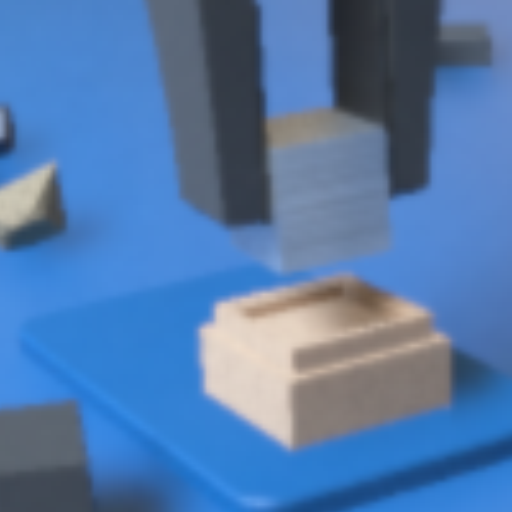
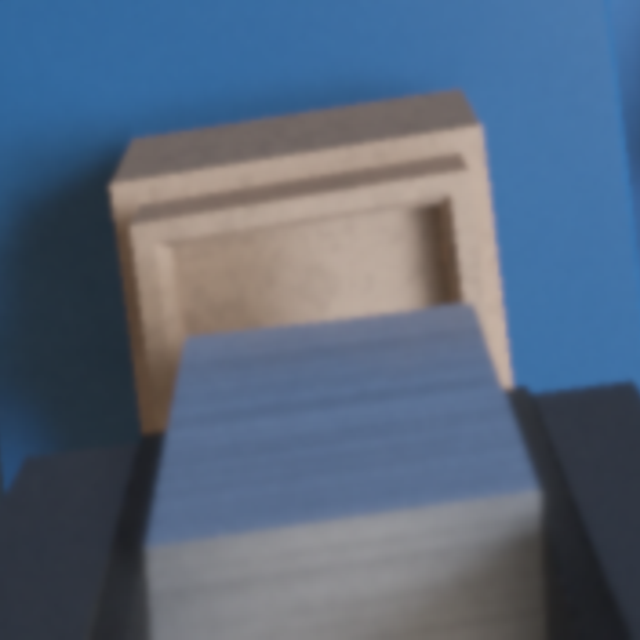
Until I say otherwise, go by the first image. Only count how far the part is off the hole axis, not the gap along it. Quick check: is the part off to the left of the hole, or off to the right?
It's off to the left.

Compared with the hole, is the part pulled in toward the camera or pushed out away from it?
Pushed out

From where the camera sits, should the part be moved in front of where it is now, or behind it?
in front

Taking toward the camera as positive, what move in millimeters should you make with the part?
0.9 mm
